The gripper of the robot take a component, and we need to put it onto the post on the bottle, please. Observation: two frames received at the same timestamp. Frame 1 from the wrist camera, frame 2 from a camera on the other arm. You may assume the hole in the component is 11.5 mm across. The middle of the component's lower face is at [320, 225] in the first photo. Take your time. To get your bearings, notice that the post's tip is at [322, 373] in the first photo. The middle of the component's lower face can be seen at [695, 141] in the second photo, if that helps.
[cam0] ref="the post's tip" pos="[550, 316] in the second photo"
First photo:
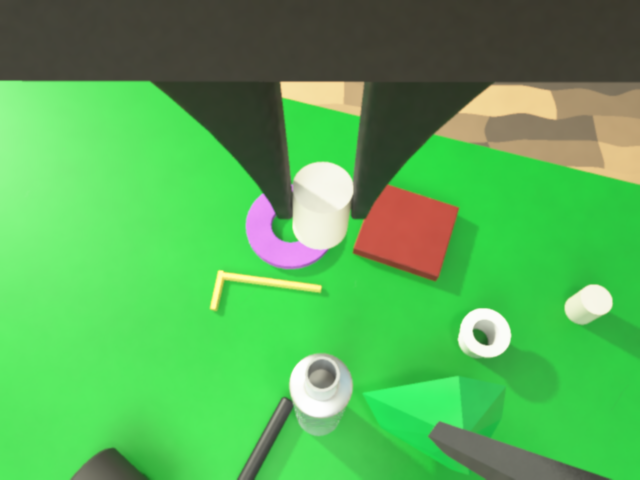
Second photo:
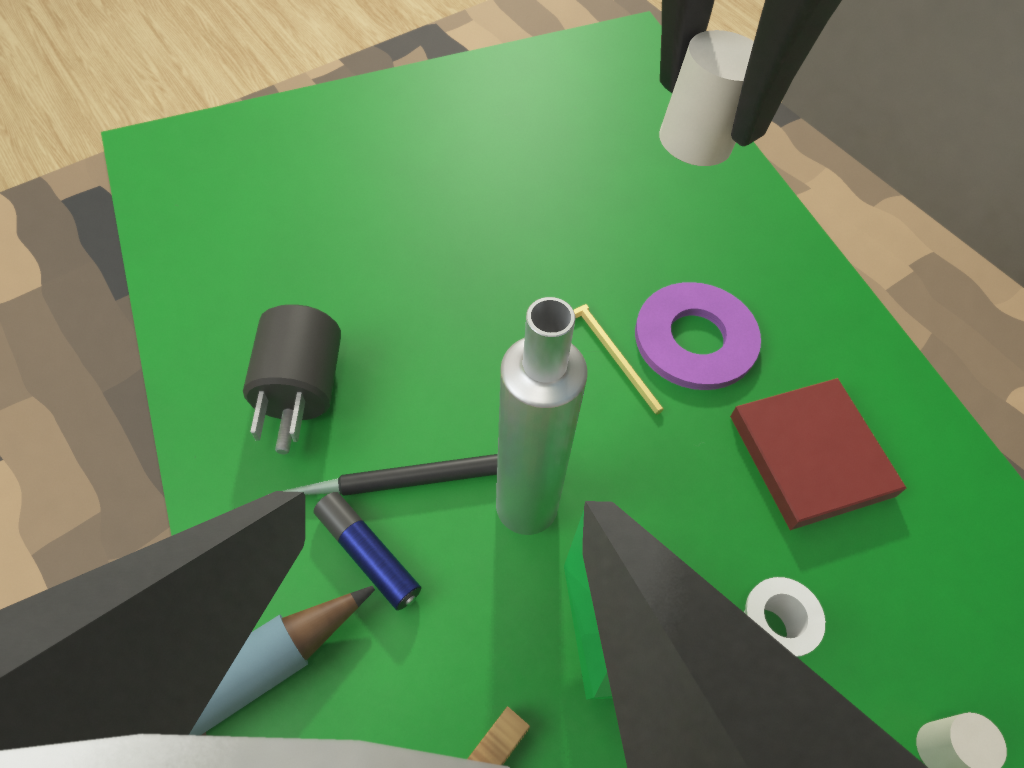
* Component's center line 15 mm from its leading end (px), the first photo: [322, 196]
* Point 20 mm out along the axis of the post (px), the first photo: [323, 361]
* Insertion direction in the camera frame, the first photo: [-0.01, 0.39, 0.92]
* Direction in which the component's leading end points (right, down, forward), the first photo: [-0.04, 0.47, 0.88]
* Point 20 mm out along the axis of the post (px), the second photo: [558, 256]
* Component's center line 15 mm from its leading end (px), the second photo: [720, 76]
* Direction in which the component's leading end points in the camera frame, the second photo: [-0.12, 0.54, 0.83]
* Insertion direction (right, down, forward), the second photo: [-0.03, 0.51, 0.86]
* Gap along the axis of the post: 29.8 mm
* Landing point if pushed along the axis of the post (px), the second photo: [665, 241]
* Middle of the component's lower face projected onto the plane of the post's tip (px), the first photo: [319, 263]

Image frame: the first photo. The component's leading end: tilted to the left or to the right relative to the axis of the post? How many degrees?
Left, 1°

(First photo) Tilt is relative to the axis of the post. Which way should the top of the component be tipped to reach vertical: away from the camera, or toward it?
toward

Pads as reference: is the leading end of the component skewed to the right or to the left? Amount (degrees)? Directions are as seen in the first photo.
Left, 2°

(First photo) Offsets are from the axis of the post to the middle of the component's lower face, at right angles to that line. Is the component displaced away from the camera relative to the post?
Yes

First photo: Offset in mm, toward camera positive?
-35.6 mm

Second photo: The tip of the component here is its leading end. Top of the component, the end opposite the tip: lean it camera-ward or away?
Camera-ward

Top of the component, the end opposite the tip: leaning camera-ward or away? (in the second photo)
Away
